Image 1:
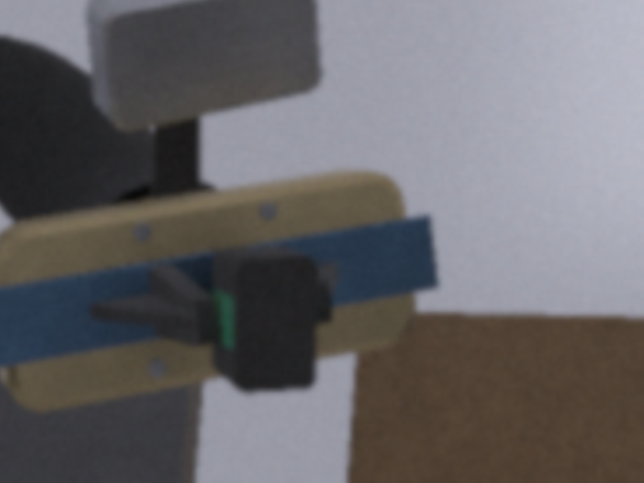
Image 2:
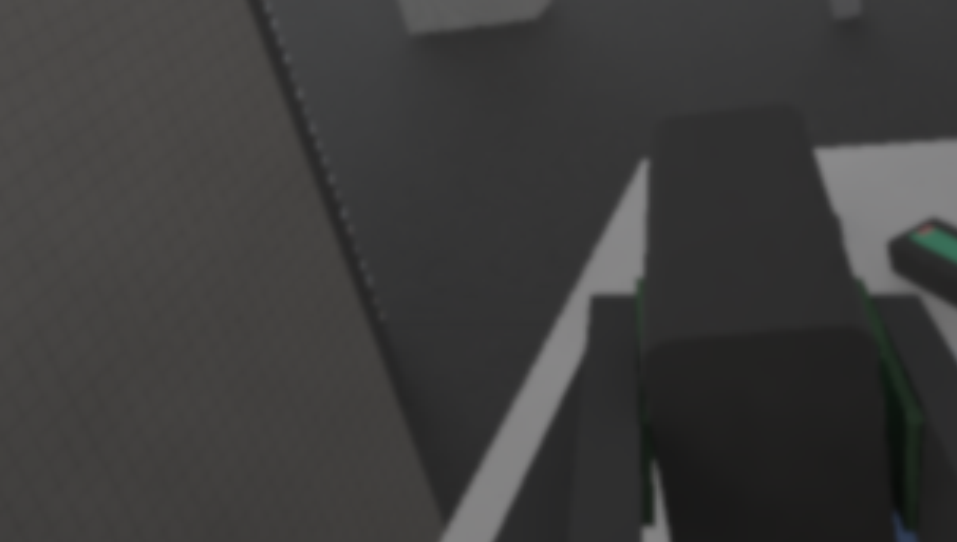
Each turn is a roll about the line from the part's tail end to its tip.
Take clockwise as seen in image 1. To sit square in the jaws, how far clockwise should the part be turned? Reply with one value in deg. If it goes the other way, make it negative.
-7.3
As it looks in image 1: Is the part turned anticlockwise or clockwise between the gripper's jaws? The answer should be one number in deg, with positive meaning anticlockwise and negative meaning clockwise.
-7.3
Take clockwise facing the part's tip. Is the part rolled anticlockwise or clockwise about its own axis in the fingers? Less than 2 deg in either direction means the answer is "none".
Clockwise
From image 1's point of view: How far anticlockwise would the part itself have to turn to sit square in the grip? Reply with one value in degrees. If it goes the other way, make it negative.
+7.3
